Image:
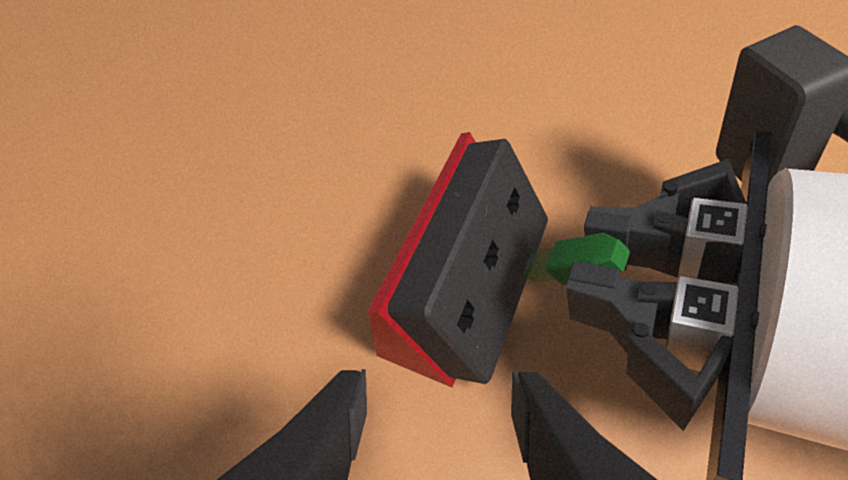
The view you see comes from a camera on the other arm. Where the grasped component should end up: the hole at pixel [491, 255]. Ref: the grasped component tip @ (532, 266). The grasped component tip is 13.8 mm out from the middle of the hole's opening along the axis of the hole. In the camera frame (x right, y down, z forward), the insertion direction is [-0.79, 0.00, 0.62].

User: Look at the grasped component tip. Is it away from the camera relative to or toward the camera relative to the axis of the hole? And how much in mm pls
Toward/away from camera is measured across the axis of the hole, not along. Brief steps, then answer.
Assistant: Tip at (532, 266), hole at (491, 255)
Gap along the axis ≈ 13.8 mm
Pushed straight in, it lands at (503, 265)
Its miss has a component of 12.7 px away from the camera
Scale that way ≈ 1.18 px/mm
Offset = 12.7 / 1.18 = 10.8 mm
Final answer: away, 10.8 mm
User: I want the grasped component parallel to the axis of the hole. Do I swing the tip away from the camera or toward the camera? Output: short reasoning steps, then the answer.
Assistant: If it were straight, the grasped component would be seen about 64° from end-on
It's seen about 45° from end-on
Its back end leans 64 - 45 = 19° toward the camera, so its tip points away from the camera
Final answer: toward
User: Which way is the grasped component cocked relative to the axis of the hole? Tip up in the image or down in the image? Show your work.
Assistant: Tip at (532, 266)
30 mm back along its center line: (589, 259)
If it were straight, that would be at (603, 268)
The difference has a component of 9.4 px up in the image
At about 2.63 px/mm, that's 9.4 / 2.63 = 3.6 mm
Its back end leans asin(3.6 / 30) = 7° that way, so its tip points down in the image
Final answer: down
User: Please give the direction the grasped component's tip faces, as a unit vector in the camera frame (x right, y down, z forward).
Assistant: [-0.54, 0.13, 0.83]
